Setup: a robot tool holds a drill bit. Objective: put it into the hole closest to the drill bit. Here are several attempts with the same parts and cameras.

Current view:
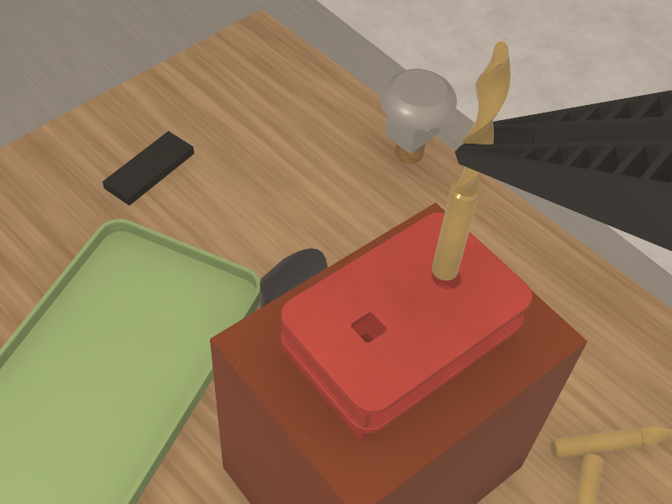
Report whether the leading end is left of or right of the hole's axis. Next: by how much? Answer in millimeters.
1.6 mm left

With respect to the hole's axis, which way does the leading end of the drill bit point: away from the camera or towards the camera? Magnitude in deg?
0°
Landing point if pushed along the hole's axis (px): (441, 282)
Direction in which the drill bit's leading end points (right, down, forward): [-0.06, 0.61, 0.79]
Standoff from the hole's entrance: 7.5 mm

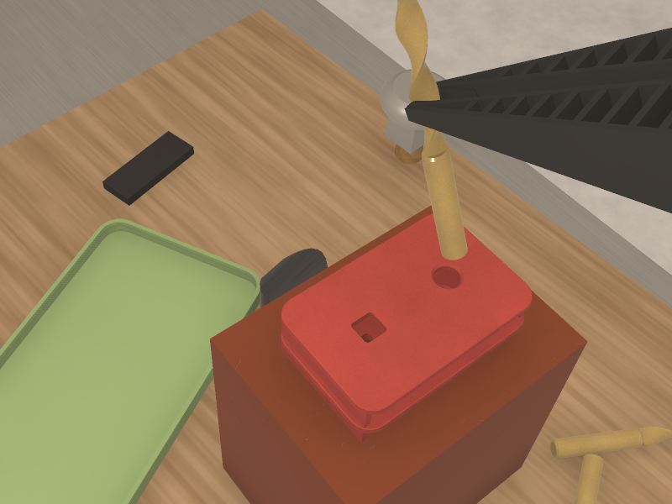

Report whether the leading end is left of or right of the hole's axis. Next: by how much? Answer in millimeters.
0.5 mm right

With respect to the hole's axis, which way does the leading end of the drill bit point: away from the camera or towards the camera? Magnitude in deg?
7° towards
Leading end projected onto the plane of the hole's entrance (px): (449, 271)
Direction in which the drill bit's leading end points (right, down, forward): [0.23, 0.74, 0.63]
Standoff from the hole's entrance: 12.5 mm

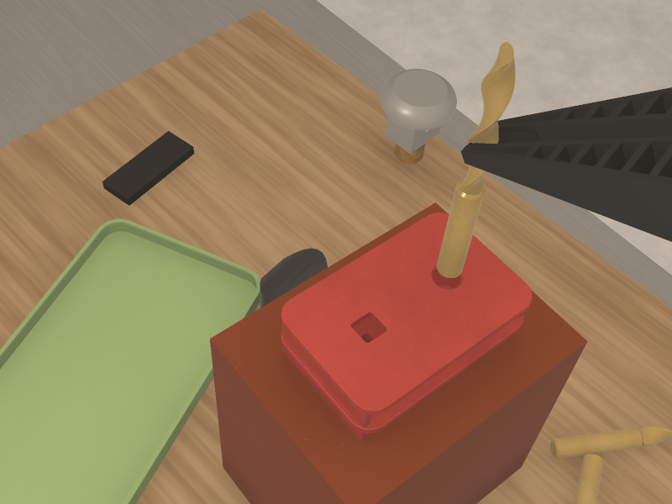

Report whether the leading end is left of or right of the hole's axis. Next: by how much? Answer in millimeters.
0.0 mm

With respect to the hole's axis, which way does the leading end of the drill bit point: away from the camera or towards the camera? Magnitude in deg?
0°
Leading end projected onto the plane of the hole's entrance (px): (447, 275)
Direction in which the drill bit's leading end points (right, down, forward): [-0.06, 0.61, 0.79]
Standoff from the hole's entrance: 4.6 mm

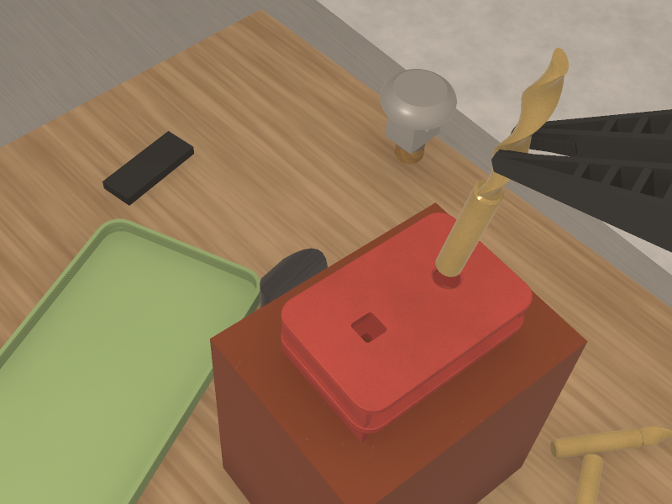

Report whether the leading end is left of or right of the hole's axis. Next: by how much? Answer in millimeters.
0.7 mm left

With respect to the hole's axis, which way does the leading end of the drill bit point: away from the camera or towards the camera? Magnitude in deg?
4° away
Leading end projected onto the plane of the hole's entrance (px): (438, 301)
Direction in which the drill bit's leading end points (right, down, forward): [-0.17, 0.52, 0.84]
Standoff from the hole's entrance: 23.6 mm

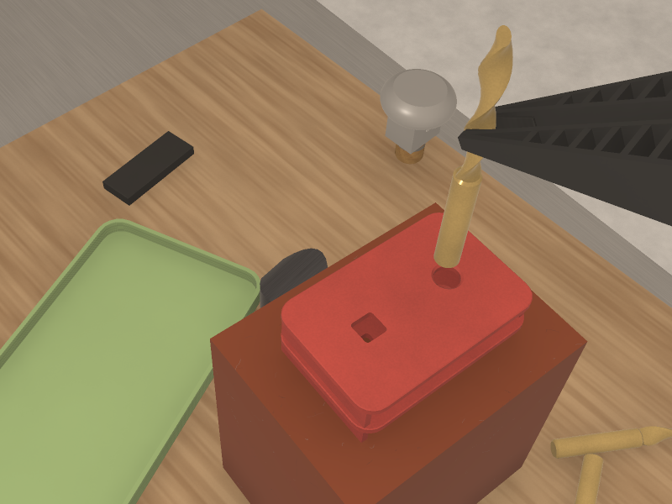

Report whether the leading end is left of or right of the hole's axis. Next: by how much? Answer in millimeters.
2.1 mm left

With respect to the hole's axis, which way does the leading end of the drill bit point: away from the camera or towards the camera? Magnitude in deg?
0°
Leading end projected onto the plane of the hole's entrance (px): (442, 274)
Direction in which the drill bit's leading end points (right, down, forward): [-0.06, 0.61, 0.79]
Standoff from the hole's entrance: 10.5 mm

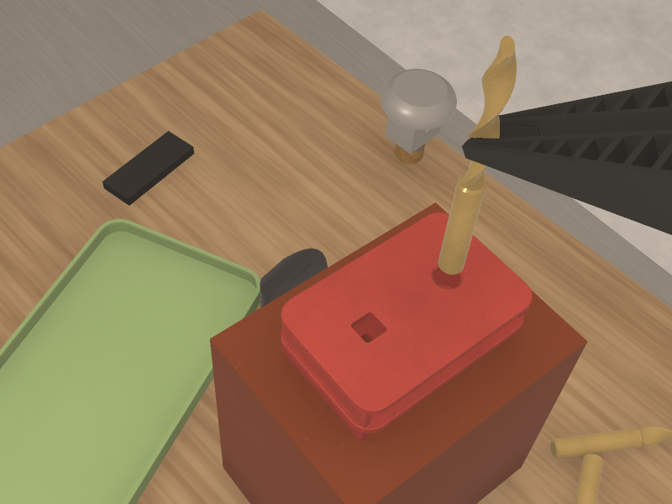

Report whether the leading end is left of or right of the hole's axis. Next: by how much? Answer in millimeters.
0.2 mm right

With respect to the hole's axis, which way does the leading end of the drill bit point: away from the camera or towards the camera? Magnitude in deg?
0°
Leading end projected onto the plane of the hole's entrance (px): (447, 276)
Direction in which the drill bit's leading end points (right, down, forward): [-0.05, 0.61, 0.79]
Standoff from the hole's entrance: 7.2 mm

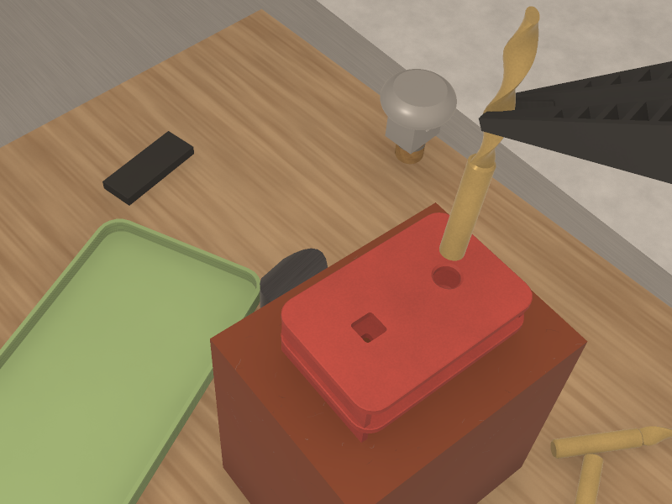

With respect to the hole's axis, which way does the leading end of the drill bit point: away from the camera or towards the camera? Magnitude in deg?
6° towards
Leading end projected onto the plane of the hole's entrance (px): (447, 266)
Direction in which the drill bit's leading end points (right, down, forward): [-0.13, 0.67, 0.73]
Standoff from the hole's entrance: 9.4 mm

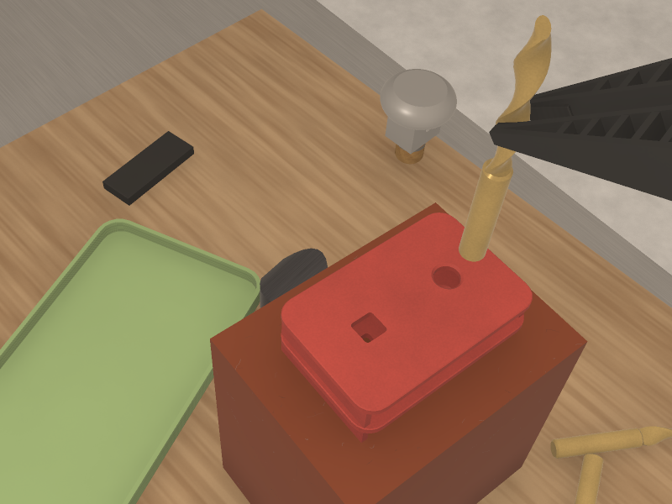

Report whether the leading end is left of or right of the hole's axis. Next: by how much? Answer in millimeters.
6.6 mm right

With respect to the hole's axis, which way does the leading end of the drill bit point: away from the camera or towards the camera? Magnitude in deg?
3° away
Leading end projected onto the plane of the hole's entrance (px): (461, 287)
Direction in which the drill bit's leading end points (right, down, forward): [-0.06, 0.57, 0.82]
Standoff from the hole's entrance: 23.6 mm
